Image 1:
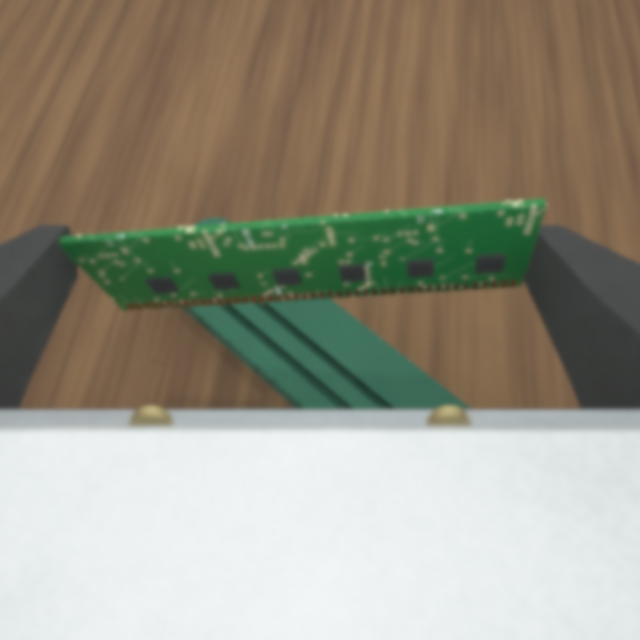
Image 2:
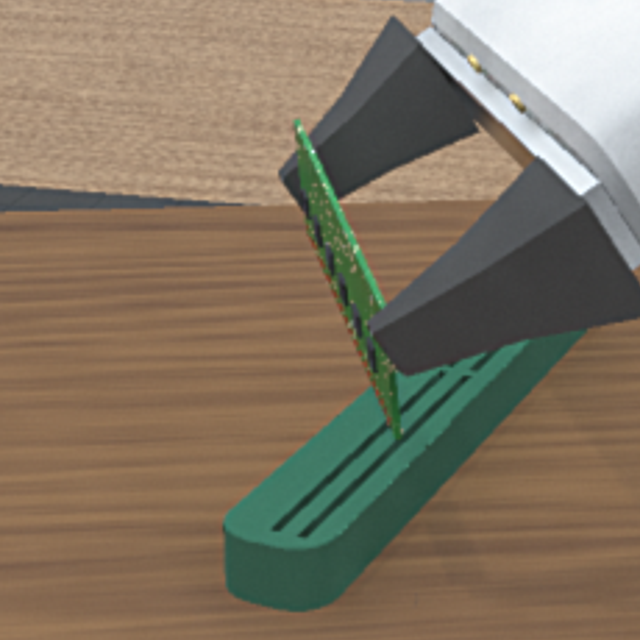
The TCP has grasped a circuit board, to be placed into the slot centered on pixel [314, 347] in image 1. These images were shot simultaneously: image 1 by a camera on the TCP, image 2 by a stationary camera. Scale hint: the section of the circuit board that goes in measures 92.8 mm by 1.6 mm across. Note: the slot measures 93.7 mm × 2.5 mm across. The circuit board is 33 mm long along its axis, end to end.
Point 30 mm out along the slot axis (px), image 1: (317, 317)
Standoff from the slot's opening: 31.9 mm
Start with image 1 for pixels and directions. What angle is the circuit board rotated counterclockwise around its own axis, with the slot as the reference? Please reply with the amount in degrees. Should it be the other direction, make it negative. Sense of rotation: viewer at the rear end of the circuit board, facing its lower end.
39
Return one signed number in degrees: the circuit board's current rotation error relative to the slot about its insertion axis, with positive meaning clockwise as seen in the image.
-39
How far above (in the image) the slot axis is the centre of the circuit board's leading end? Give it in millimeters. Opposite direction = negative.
4.2
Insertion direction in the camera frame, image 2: [-0.02, 0.94, 0.35]
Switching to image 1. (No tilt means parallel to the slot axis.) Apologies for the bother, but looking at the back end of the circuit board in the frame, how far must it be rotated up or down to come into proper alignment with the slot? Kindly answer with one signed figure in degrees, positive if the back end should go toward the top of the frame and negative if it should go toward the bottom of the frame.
-7°
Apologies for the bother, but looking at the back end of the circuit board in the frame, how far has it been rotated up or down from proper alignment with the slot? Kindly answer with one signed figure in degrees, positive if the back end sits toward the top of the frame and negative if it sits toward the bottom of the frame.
+7°
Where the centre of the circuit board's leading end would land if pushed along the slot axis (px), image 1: (310, 332)
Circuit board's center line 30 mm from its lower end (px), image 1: (290, 229)
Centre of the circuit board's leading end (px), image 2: (350, 326)
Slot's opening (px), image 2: (366, 443)
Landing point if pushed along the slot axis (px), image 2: (350, 447)
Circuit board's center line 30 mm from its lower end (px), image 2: (338, 218)
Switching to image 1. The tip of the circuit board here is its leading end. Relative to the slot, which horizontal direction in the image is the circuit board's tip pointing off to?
Right
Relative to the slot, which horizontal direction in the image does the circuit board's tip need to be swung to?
Left
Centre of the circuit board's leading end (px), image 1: (313, 296)
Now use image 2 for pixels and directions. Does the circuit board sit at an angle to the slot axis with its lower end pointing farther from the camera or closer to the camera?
Farther
